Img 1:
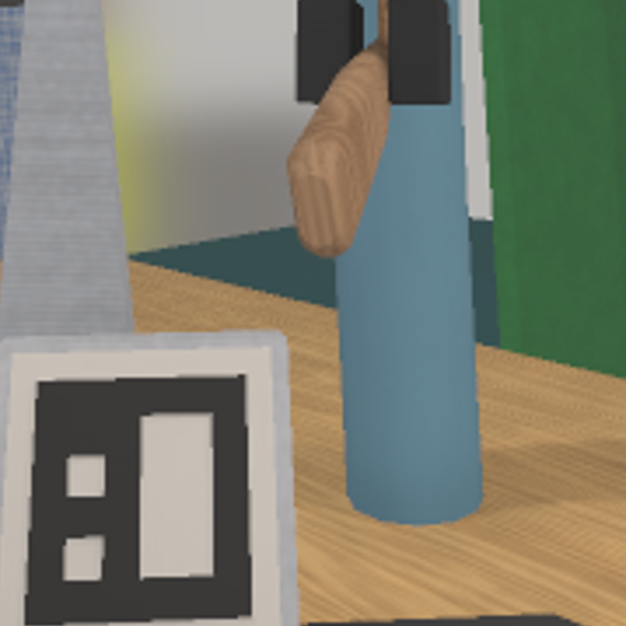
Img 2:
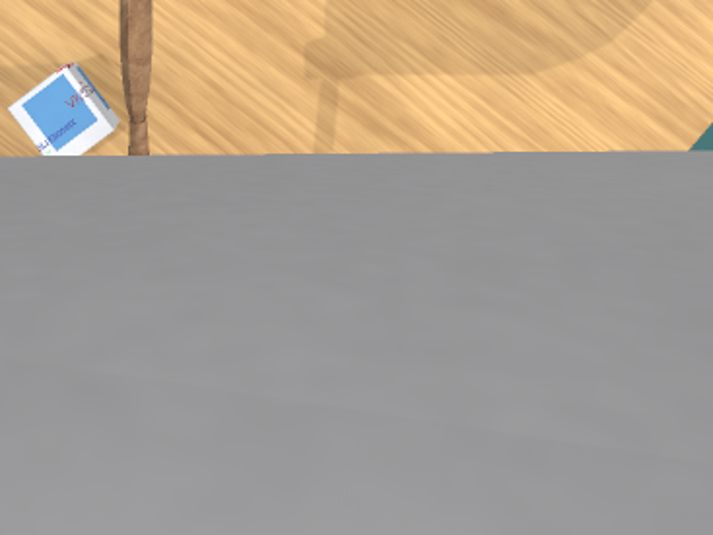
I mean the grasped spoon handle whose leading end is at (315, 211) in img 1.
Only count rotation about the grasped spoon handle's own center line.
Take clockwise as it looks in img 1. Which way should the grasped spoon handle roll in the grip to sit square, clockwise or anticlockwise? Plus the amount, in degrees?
6 degrees clockwise
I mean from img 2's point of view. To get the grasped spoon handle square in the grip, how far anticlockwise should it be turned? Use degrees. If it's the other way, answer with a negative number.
6
